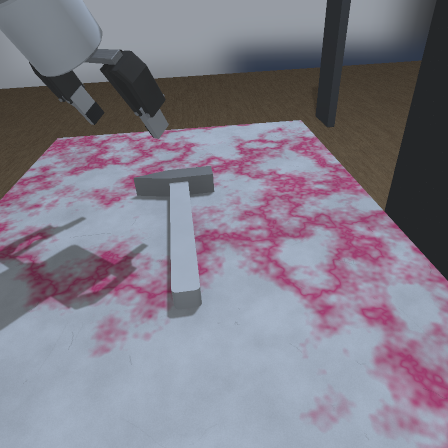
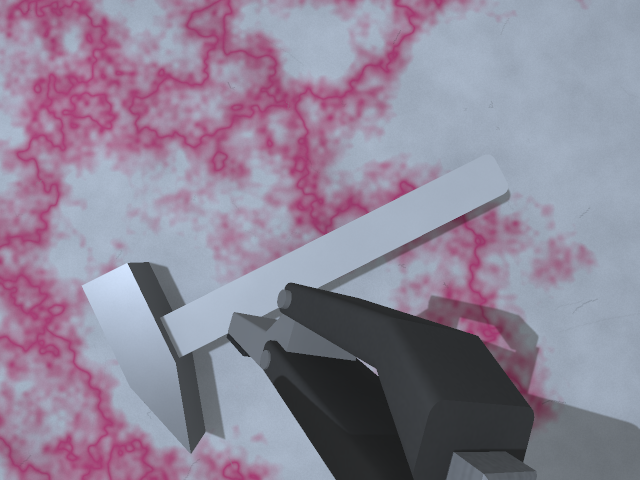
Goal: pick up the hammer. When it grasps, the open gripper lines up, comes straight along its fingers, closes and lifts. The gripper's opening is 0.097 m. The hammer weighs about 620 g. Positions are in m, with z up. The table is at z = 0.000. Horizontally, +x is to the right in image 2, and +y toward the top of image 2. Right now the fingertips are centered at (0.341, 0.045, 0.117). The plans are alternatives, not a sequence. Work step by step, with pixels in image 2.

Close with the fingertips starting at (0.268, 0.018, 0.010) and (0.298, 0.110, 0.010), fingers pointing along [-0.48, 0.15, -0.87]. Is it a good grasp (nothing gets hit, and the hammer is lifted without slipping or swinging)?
Open fingertips: (139, 427) and (191, 273)
Their height above the table: 0.010 m
Way in: clear.
The fingers overlap it by 0.027 m from their tips.
They meet a corner or a slope.
That's too steep for friction to hold.
Answer: No

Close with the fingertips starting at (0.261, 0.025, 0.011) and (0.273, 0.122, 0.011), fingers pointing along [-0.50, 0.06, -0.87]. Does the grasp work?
Open fingertips: (128, 414) and (151, 253)
Their height above the table: 0.011 m
Way in: clear.
The fingers overlap it by 0.026 m from their tips.
Width at the pads: 0.078 m
Once gripped, the pads press on it head-on.
Weight: about 620 g
Center of mass: (171, 330)
The pads can hold that.
Answer: Yes
